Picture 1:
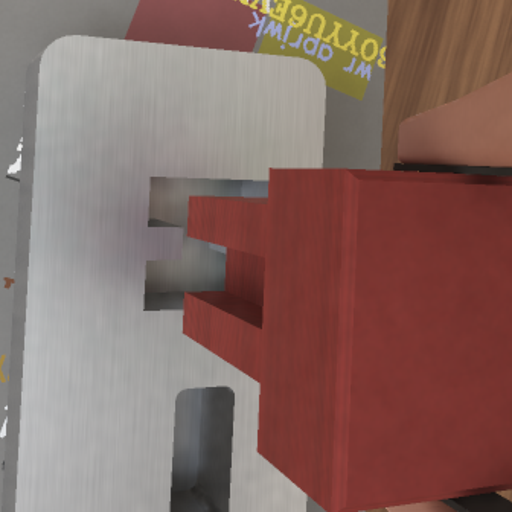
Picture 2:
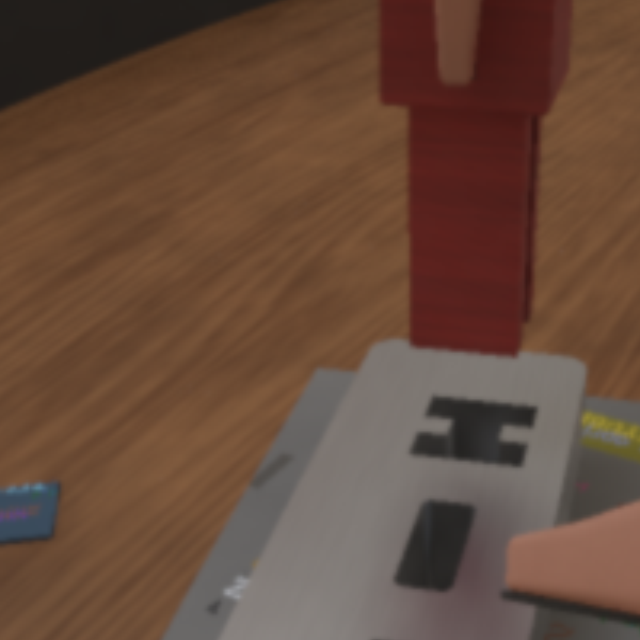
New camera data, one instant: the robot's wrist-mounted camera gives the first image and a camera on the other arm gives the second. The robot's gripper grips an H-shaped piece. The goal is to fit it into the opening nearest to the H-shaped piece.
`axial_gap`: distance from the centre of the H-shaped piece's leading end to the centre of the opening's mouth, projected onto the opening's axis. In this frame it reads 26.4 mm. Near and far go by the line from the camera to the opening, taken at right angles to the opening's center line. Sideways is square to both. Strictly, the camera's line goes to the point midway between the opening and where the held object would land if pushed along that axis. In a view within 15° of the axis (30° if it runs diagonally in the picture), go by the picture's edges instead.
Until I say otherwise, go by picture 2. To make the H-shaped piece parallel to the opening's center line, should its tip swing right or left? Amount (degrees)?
0°
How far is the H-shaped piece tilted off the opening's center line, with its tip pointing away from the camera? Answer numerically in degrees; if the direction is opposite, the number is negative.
-1
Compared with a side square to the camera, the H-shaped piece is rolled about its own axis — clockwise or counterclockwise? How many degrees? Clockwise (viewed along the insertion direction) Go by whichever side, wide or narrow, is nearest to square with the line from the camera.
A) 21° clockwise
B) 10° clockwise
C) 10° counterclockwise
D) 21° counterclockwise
B
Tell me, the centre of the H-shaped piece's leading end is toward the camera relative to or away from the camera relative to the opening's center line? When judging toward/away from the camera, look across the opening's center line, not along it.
toward
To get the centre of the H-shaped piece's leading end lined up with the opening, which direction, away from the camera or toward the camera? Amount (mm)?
away, 1 mm
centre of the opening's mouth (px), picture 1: [213, 243]
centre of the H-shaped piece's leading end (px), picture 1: [251, 263]
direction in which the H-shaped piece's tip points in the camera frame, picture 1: [-0.47, 0.02, 0.88]
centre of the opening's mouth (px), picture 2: [475, 429]
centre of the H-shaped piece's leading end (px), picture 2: [473, 328]
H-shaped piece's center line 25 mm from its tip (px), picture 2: [475, 219]
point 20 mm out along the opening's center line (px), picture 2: [476, 352]
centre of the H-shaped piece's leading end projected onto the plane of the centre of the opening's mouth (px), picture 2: [472, 431]
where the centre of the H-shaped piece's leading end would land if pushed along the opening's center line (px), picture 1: [210, 248]
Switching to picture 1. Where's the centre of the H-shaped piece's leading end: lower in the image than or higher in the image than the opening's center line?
lower
